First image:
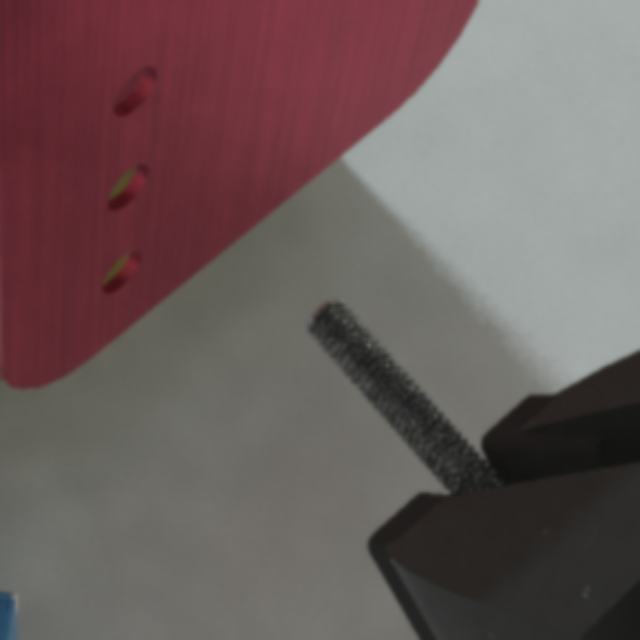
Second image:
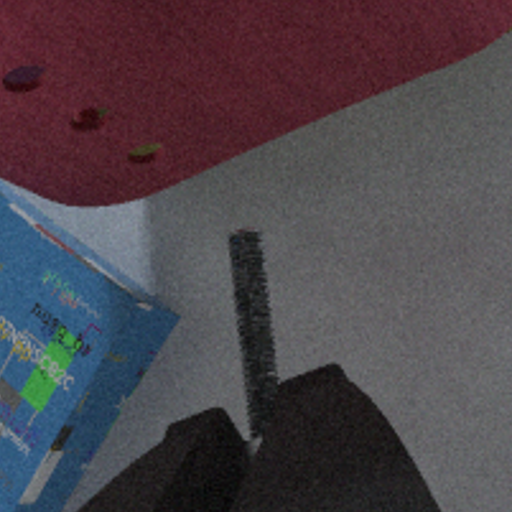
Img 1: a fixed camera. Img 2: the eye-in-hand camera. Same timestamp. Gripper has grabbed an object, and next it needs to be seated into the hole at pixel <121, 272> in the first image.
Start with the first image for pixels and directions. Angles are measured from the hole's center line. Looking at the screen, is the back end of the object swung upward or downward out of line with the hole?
downward
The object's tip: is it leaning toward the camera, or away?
away
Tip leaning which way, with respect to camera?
Away from the camera.
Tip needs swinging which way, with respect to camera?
Toward the camera.
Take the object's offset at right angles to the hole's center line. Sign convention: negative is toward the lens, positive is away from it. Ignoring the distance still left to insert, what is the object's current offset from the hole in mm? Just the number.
6.1
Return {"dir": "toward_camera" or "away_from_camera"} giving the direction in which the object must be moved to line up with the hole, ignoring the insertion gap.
{"dir": "toward_camera"}
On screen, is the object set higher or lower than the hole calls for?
higher
